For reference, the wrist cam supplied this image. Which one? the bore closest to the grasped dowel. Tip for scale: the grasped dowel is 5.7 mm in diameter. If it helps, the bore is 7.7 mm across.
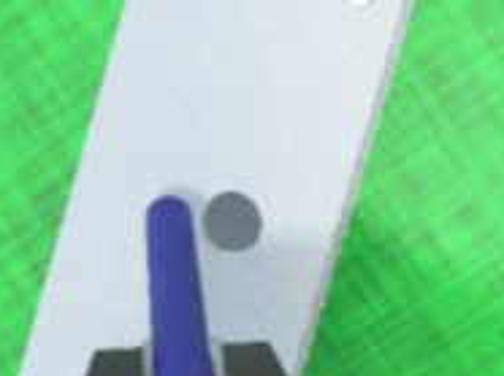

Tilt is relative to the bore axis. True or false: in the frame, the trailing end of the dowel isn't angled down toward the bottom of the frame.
False
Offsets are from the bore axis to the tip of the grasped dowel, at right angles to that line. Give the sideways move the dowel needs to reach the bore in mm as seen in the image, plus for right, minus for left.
+6.6 mm
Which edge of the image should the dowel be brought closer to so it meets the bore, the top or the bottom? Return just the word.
bottom
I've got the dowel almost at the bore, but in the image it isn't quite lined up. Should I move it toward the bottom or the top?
bottom
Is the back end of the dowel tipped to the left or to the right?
right
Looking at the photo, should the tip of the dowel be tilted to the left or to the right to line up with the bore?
To the right.
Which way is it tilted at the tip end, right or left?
left
